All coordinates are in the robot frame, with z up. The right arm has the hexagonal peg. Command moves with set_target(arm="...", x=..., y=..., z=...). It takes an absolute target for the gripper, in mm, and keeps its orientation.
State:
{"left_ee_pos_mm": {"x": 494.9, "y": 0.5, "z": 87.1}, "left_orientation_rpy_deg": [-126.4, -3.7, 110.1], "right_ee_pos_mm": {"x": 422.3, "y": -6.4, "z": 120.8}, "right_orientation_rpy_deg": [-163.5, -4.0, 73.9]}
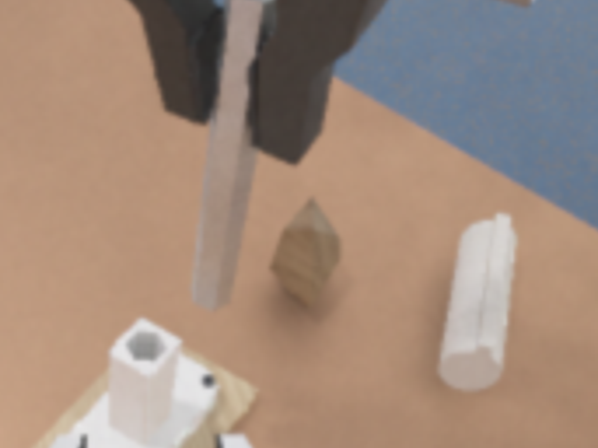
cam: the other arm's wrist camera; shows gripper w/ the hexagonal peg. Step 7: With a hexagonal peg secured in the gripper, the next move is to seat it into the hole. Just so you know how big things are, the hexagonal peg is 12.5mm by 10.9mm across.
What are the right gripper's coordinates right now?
{"x": 422.3, "y": -6.4, "z": 120.8}
